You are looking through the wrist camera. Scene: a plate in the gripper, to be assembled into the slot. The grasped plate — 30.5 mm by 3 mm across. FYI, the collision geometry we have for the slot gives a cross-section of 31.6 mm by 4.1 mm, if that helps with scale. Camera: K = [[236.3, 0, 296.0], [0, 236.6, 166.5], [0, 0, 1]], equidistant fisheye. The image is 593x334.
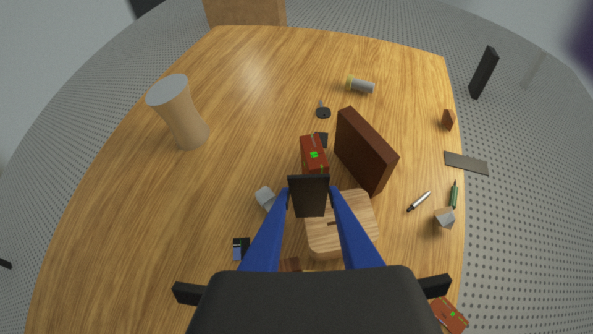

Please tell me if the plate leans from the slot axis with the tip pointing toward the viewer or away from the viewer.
away

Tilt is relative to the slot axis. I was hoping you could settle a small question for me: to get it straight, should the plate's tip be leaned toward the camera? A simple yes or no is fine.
Yes

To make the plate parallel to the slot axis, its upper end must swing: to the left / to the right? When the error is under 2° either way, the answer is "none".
none

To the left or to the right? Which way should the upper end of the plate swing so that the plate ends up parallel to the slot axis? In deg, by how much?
left, 1°

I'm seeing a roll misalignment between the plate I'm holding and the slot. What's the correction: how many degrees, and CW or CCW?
8° CCW

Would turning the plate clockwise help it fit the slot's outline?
No.
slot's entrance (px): (340, 221)
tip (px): (309, 216)
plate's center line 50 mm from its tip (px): (309, 200)
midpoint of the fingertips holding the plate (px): (309, 188)
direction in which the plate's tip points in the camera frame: [0.06, 0.48, 0.88]
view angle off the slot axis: 20°
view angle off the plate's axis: 17°
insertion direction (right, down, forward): [0.06, 0.53, 0.85]

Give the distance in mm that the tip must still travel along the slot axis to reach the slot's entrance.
Unclear from this far: roughly 0 to 20 mm. A closer look would help.
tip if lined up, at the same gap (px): (341, 218)
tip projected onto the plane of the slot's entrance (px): (310, 219)
